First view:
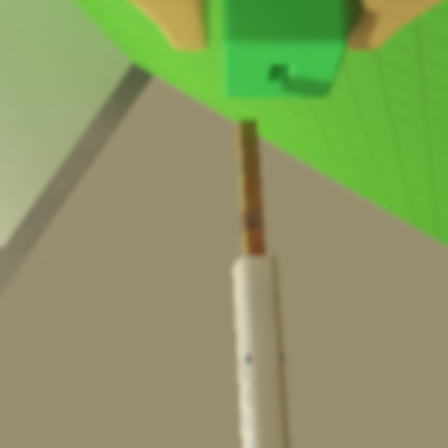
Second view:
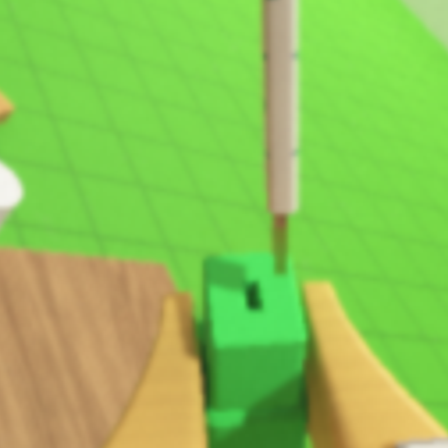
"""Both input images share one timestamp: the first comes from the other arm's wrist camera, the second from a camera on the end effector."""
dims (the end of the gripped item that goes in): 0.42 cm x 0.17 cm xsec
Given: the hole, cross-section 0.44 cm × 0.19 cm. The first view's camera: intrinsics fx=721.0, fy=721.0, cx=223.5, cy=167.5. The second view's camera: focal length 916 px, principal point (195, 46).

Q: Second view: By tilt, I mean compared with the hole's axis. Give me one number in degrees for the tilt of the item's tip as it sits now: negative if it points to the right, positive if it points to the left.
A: -3.0°
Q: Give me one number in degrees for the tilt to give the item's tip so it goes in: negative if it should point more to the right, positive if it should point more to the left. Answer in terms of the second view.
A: +3.0°
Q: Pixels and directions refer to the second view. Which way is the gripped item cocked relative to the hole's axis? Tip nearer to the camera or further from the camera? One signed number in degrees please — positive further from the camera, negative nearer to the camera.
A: -0.4
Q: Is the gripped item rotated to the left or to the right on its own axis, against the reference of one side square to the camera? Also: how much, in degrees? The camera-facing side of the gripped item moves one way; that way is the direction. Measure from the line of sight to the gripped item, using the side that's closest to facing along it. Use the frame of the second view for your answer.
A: Hard to tell from this view: probably between 21.0° left and 10.0° right. I'd look again from closer, or from another side.
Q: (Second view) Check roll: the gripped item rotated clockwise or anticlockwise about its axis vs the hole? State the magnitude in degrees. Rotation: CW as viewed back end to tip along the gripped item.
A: Hard to tell from this view: probably between 27.0° clockwise and 3.0° anticlockwise. I'd look again from closer, or from another side.
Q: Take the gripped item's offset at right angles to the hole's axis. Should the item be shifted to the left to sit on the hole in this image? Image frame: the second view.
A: Yes
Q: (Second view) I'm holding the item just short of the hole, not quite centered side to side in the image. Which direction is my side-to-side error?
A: Rightward.
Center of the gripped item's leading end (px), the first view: (246, 124)
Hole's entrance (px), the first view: (280, 74)
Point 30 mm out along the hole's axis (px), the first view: (287, 390)
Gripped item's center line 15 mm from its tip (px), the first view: (255, 278)
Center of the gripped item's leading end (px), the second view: (280, 262)
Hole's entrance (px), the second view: (252, 294)
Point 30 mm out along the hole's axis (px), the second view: (259, 116)
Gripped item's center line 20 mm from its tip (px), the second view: (278, 143)
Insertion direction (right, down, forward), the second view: [0.01, 0.79, 0.61]
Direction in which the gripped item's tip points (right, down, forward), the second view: [0.06, 0.80, 0.60]
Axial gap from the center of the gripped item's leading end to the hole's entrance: 5.1 mm
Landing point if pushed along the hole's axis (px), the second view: (278, 288)
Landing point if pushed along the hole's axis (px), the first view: (245, 76)
